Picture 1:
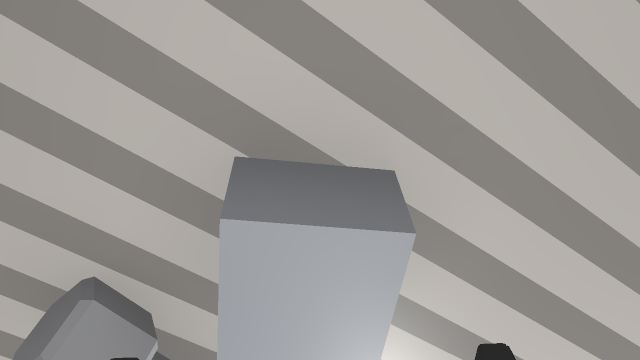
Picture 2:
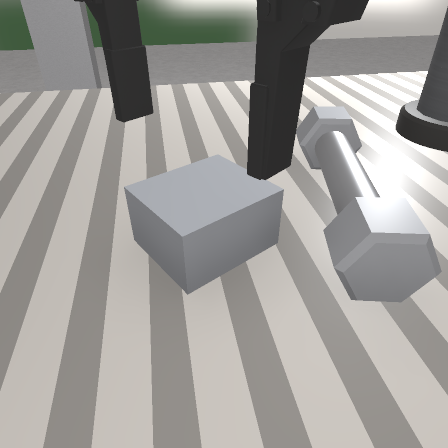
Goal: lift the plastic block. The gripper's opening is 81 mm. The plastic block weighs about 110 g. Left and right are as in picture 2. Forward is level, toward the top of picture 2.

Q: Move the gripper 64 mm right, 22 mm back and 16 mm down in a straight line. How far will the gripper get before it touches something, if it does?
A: All the way
